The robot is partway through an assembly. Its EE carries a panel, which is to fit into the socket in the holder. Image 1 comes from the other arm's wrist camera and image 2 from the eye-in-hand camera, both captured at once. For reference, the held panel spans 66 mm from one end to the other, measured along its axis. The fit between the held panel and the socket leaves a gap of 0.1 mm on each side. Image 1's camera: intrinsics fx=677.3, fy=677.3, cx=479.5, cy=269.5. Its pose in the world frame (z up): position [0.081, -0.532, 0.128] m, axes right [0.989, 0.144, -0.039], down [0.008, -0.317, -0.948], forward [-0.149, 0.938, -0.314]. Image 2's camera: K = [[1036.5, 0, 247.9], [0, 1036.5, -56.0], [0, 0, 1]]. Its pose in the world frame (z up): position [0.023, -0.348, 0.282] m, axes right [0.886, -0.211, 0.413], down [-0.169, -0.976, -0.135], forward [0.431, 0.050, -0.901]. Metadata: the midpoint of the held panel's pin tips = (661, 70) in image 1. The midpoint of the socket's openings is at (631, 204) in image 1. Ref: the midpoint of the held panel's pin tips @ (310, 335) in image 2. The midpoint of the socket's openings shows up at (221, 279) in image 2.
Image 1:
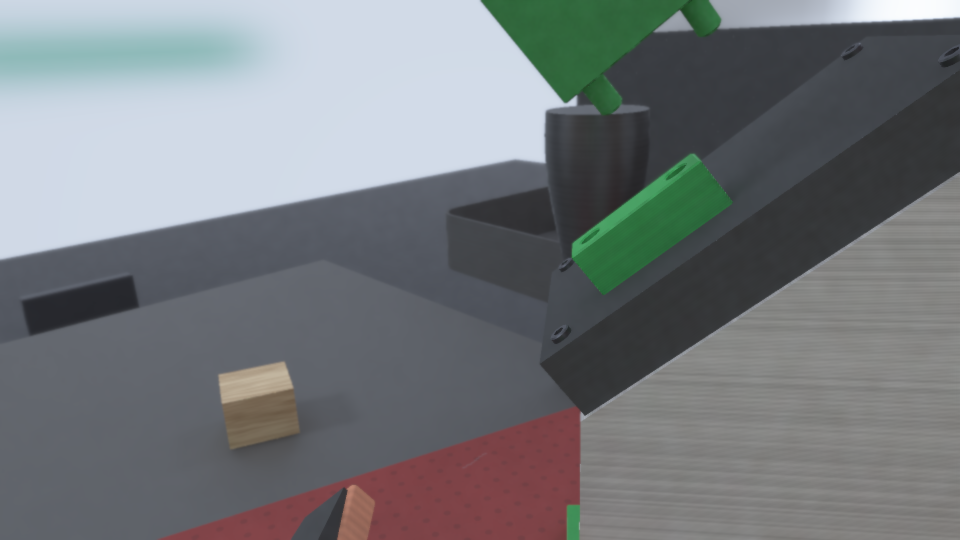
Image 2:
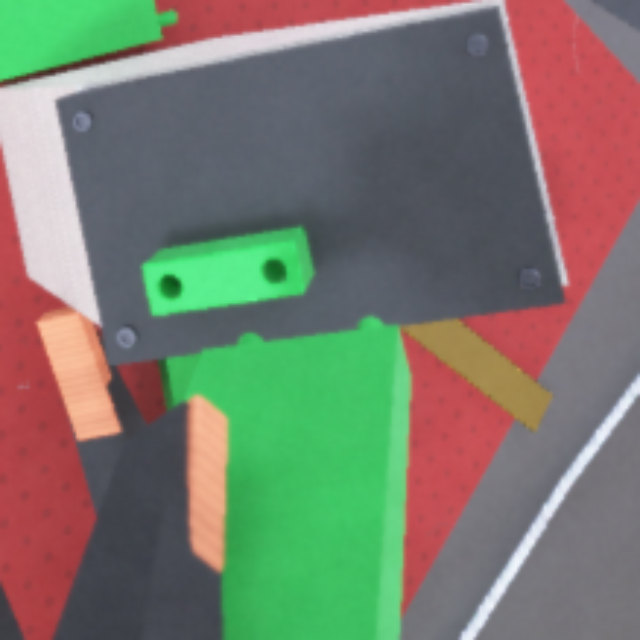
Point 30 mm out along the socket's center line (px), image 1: (534, 85)
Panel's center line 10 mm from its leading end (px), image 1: (627, 25)
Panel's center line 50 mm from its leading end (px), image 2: (260, 572)
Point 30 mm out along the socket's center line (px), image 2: (172, 339)
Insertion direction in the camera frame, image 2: [0.23, 0.00, 0.97]
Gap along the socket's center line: 17.5 mm
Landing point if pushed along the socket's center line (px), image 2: (327, 300)
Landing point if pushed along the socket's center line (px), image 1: (720, 147)
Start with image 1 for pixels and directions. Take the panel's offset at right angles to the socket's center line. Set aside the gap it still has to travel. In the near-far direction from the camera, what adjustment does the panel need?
Move it farther from the camera.
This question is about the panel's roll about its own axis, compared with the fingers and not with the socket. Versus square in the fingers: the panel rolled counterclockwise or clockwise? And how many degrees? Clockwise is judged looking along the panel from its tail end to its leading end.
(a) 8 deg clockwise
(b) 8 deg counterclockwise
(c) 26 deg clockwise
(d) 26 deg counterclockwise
c
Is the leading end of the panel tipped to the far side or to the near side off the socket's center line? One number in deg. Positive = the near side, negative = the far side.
-12
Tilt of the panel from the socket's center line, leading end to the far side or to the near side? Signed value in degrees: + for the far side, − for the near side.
12
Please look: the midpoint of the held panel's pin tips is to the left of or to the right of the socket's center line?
Right
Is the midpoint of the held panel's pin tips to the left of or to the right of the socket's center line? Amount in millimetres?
Right, 18.9 mm
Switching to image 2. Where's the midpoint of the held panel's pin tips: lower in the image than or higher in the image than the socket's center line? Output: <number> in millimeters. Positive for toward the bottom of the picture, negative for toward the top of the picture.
2.3
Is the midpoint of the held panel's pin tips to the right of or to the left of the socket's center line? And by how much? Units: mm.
Right, 20.0 mm
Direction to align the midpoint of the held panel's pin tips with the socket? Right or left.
Left
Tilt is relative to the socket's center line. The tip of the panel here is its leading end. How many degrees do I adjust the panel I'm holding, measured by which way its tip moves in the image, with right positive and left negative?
3°
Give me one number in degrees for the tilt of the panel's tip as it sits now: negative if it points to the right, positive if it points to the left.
+3°
